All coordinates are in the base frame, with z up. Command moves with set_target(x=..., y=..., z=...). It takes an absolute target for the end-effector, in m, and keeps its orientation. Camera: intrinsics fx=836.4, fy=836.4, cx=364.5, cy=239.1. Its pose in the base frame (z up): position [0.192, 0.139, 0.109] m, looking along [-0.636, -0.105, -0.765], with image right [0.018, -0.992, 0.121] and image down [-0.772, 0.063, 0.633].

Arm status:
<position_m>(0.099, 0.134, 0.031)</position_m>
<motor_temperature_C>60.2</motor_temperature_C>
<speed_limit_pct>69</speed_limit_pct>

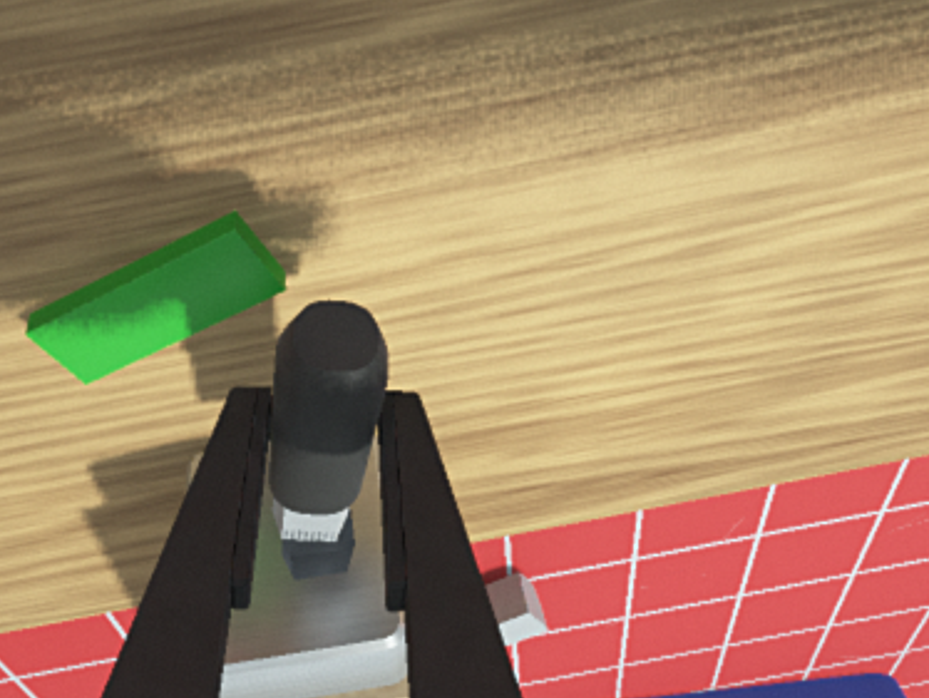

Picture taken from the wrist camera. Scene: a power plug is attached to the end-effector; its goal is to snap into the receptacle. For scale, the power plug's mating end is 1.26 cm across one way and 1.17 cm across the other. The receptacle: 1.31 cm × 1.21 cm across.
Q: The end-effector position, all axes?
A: (0.099, 0.134, 0.031)
